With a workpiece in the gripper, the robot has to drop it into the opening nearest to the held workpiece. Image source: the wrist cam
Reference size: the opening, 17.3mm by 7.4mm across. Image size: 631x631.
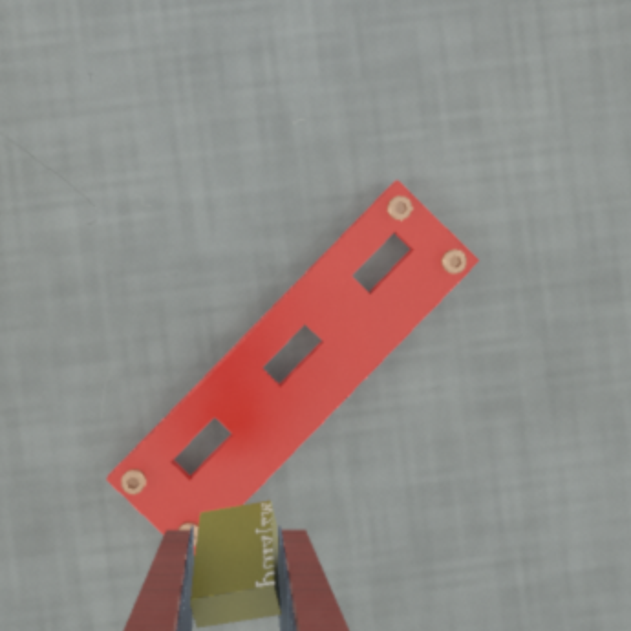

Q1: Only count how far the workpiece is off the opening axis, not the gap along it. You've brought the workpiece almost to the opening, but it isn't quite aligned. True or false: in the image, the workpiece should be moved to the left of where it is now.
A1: True
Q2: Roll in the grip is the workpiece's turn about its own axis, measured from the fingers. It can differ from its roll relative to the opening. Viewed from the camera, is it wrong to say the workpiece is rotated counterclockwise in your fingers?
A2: No
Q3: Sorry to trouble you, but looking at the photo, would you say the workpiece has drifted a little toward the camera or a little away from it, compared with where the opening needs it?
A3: away
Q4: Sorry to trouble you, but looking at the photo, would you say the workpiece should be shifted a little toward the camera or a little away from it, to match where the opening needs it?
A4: toward
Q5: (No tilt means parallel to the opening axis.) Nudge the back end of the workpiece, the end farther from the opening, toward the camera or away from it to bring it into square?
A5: Toward the camera
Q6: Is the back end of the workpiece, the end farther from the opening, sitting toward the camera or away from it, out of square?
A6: Away from it
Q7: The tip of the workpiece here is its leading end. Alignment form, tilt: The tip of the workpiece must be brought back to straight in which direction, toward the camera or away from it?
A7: The tip must be brought back 11° away from the camera.
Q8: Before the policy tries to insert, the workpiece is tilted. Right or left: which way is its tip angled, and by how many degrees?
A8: Right, 3 degrees
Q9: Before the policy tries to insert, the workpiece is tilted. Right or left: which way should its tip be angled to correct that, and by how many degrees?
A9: Left, 3 degrees
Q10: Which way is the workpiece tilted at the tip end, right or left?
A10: Right
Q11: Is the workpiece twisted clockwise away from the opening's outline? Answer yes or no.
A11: Yes
